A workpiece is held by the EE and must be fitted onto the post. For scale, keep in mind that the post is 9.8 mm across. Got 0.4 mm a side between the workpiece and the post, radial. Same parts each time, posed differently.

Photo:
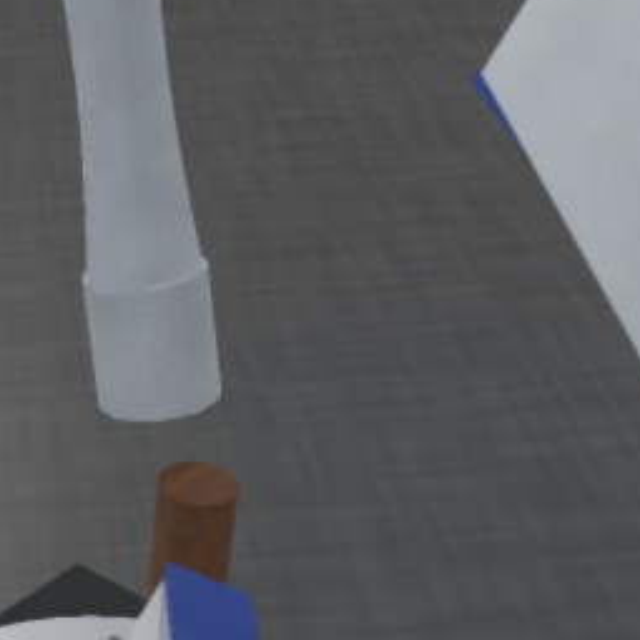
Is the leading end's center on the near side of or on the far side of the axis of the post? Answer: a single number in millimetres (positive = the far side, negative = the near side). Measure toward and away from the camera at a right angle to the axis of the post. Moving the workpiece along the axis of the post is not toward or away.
11.2

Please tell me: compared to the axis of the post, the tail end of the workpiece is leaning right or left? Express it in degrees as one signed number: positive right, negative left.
-12

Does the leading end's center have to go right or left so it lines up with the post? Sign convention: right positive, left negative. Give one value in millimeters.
5.8

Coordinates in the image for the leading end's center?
[160, 398]

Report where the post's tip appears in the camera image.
[198, 483]

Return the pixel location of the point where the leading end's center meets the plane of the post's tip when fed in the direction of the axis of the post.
[156, 431]

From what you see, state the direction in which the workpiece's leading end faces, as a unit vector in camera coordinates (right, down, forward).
[0.13, 0.93, 0.35]

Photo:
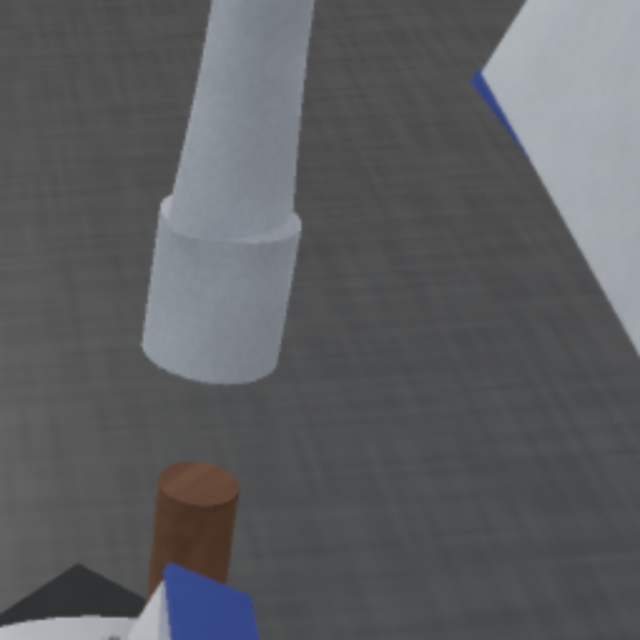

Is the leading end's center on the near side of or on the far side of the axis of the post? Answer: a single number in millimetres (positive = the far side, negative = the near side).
-3.1

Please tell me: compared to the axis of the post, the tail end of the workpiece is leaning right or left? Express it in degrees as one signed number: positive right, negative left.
2

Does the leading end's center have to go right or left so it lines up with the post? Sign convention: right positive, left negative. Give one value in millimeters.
0.5

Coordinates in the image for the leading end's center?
[209, 353]

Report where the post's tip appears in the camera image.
[198, 483]

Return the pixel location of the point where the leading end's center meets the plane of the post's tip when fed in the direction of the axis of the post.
[192, 496]

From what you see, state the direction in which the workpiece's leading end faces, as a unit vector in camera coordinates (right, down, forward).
[-0.09, 0.89, 0.46]

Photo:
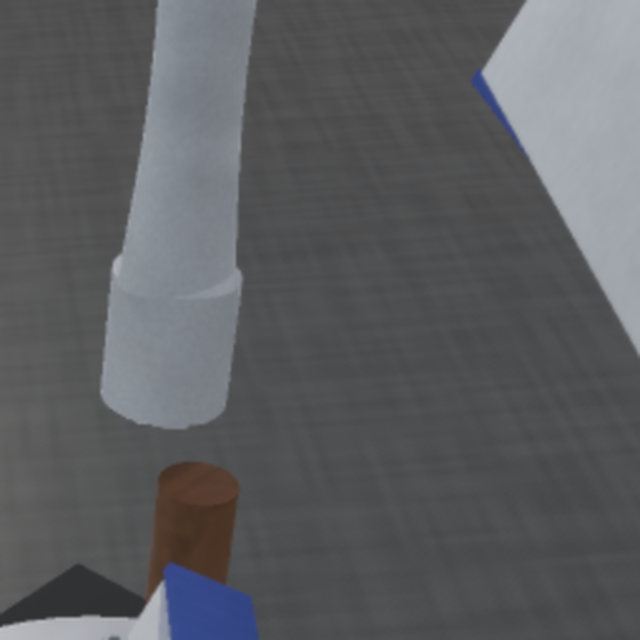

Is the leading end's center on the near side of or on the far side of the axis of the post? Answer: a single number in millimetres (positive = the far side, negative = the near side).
7.0

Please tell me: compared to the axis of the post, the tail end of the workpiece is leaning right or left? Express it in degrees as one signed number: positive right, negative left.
1

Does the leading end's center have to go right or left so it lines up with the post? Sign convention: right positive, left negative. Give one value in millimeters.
5.4

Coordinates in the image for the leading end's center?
[163, 398]

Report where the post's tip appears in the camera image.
[198, 483]

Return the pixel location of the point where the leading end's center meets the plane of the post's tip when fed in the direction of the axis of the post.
[157, 448]

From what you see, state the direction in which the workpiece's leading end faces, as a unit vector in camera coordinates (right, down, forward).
[-0.07, 0.89, 0.46]

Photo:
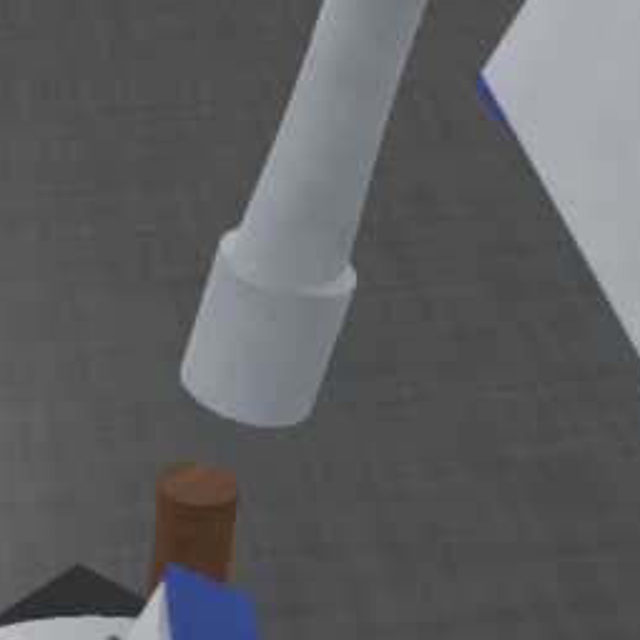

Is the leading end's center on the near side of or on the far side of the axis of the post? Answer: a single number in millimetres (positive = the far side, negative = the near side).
-3.3

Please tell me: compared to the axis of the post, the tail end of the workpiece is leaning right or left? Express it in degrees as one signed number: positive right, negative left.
10

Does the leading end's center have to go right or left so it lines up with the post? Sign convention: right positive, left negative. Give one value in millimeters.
-4.0

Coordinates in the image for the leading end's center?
[245, 390]

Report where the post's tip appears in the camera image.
[198, 483]

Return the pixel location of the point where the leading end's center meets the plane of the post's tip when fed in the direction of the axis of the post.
[230, 502]

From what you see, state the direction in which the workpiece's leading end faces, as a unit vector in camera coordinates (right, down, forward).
[-0.22, 0.84, 0.49]

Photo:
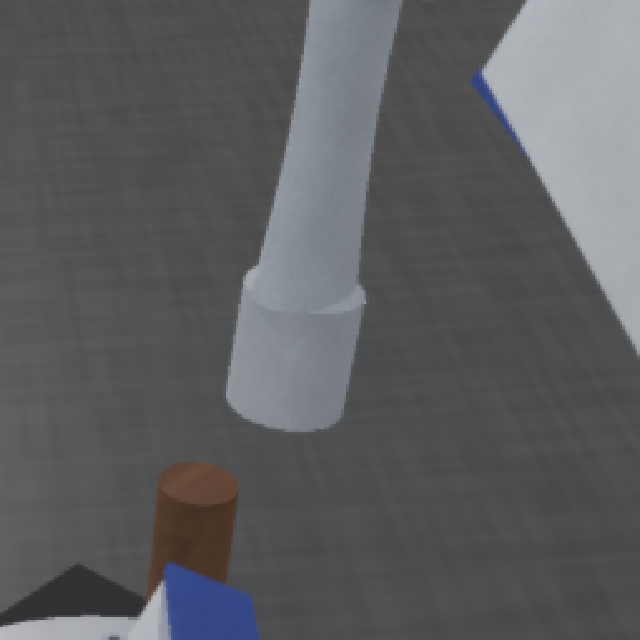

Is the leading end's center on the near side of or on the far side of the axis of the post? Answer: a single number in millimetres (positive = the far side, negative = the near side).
21.8

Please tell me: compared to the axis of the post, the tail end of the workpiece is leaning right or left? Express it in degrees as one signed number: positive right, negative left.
2

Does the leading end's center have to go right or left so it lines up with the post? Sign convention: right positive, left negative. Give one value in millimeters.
-9.3

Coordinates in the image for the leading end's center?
[283, 403]

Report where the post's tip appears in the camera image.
[198, 483]

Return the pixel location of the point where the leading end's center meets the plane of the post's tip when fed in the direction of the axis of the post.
[283, 406]

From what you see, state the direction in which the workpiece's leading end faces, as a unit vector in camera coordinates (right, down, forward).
[-0.09, 0.88, 0.47]

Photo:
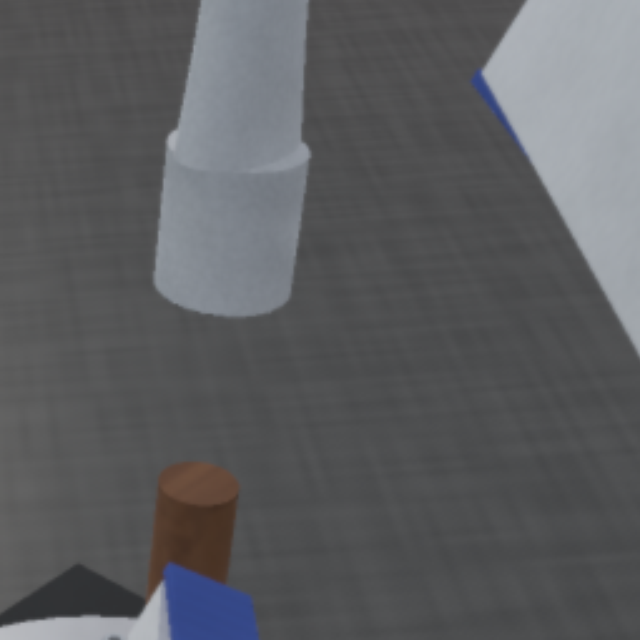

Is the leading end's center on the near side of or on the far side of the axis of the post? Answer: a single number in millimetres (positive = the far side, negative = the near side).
0.0

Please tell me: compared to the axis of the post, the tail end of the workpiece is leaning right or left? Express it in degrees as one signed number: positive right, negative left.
0

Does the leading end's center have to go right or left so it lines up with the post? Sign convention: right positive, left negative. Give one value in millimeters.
0.0

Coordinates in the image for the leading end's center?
[221, 287]

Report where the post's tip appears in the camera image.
[198, 483]

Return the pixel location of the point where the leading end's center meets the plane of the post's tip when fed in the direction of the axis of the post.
[198, 483]

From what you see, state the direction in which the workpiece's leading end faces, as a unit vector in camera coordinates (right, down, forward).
[-0.06, 0.88, 0.48]

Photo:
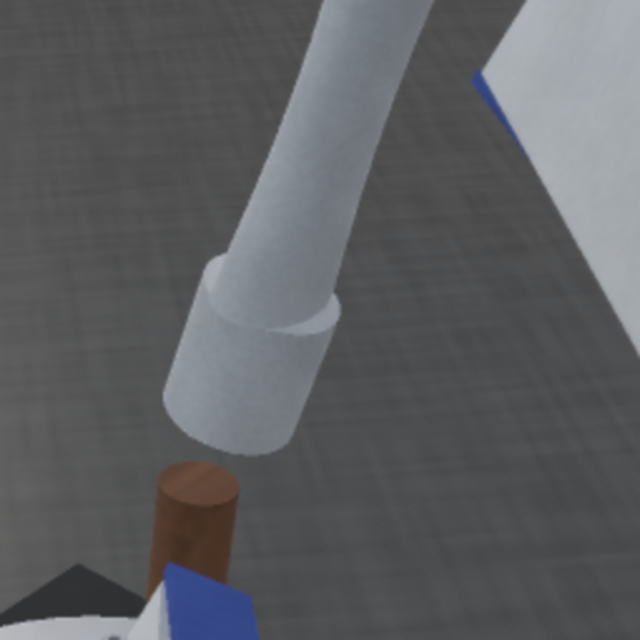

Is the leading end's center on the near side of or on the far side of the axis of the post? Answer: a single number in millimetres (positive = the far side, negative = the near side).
-4.8

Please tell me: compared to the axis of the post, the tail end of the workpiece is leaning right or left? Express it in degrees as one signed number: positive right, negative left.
11

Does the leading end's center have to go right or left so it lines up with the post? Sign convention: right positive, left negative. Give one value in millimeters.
-2.4

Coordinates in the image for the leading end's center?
[227, 413]

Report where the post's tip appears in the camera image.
[198, 483]

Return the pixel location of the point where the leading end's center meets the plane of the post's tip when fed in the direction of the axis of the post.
[215, 507]

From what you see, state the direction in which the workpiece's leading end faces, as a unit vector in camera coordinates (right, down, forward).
[-0.22, 0.79, 0.58]

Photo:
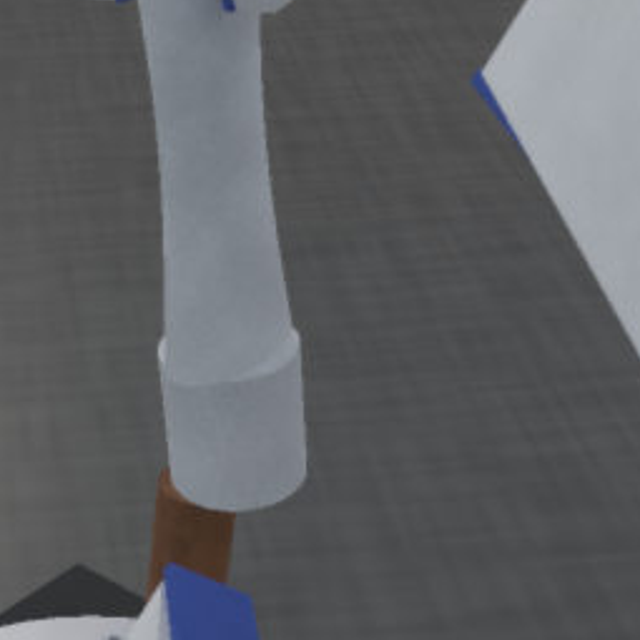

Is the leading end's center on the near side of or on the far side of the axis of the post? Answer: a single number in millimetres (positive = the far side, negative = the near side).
-7.8

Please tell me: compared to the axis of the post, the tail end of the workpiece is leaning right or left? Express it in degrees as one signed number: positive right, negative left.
-10

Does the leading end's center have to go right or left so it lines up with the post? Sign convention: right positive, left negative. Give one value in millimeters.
-4.5

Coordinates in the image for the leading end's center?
[238, 473]

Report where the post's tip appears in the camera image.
[198, 483]

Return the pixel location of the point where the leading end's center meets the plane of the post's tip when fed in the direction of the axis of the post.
[232, 523]

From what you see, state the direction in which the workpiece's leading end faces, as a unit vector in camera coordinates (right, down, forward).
[0.12, 0.85, 0.51]
